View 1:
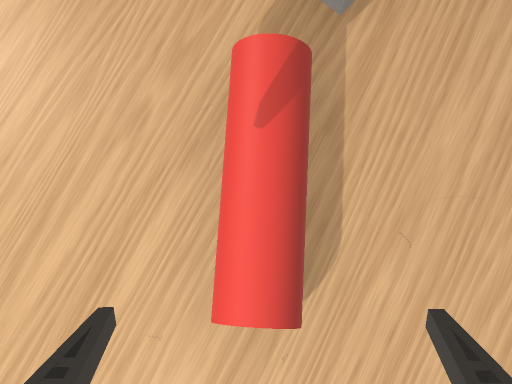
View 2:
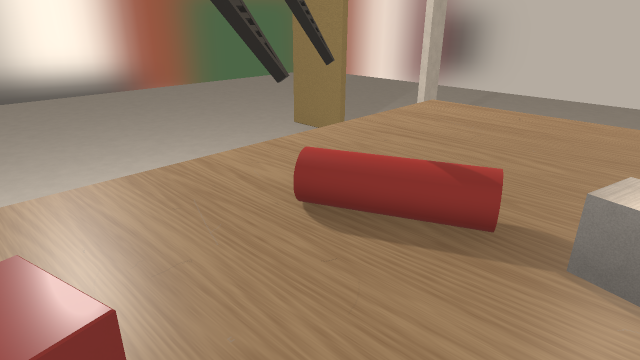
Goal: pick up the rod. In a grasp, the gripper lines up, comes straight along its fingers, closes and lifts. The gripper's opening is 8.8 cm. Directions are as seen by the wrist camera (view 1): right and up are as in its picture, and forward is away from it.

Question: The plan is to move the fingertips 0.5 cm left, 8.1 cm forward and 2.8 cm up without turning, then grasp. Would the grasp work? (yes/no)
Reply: yes

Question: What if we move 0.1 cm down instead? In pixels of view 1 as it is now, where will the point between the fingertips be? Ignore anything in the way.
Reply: (269, 319)

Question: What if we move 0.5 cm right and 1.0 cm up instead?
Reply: (288, 282)

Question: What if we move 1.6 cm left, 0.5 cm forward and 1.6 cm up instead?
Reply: (213, 257)

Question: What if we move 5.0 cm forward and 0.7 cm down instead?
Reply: (265, 300)

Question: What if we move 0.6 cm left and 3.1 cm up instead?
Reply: (247, 208)
